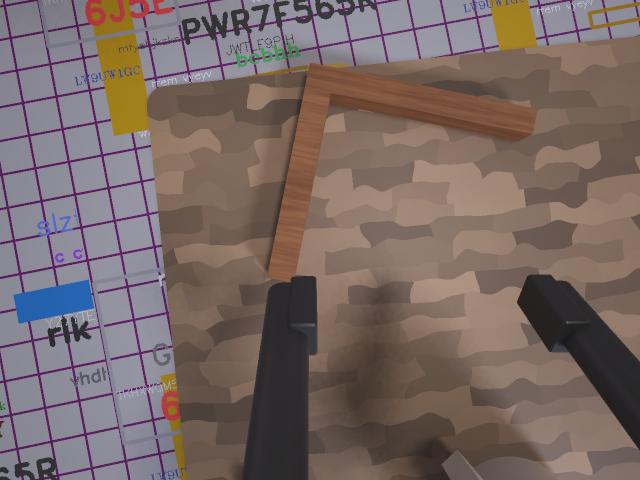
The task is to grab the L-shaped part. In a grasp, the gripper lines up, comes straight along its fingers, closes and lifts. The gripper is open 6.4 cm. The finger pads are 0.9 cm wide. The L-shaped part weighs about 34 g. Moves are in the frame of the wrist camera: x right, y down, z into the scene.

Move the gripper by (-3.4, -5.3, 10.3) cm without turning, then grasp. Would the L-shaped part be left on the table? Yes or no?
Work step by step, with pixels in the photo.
Open fingertips: (260, 176) and (369, 176)
Their height above the table: 0.9 cm
Way in: clear.
The fingers overlap it by 1.0 cm from their tips.
Width at the pads: 1.6 cm
Once gripped, the pads press on it head-on.
Weight: about 34 g
Center of mass: (364, 140)
The pads can hold that.
Answer: No
